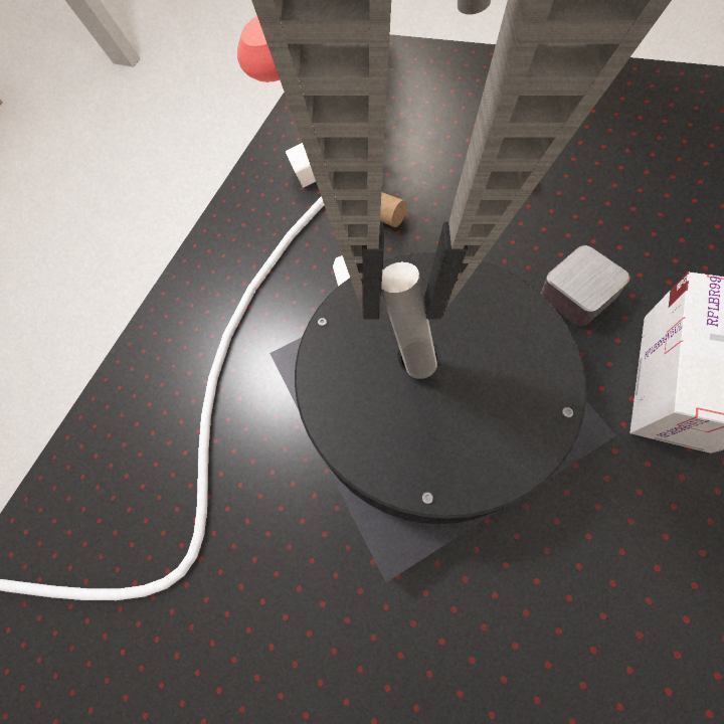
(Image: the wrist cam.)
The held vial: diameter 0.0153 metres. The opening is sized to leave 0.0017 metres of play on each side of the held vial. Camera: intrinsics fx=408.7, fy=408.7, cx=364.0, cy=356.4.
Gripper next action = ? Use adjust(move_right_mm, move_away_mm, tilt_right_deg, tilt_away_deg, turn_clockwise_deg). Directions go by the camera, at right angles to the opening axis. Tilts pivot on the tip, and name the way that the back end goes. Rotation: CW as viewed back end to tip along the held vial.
adjust(-1.8, 7.6, 12, -6, 0)
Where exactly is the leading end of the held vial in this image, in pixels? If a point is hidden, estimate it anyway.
(421, 366)
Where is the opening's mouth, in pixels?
(419, 356)
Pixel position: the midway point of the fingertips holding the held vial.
(402, 307)
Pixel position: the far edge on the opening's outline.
(421, 340)
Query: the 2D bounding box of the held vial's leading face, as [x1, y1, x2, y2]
[407, 354, 435, 378]
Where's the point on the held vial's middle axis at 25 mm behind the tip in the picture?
(413, 336)
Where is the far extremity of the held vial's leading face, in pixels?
(423, 354)
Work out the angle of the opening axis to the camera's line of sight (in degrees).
26
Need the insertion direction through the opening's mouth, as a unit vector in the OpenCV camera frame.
[0.06, 0.43, 0.90]
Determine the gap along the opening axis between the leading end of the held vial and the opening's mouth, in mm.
4.6
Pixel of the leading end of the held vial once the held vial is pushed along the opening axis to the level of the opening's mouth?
(421, 370)
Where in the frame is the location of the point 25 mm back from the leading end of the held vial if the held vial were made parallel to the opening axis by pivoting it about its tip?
(425, 342)
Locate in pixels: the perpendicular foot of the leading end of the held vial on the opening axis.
(419, 352)
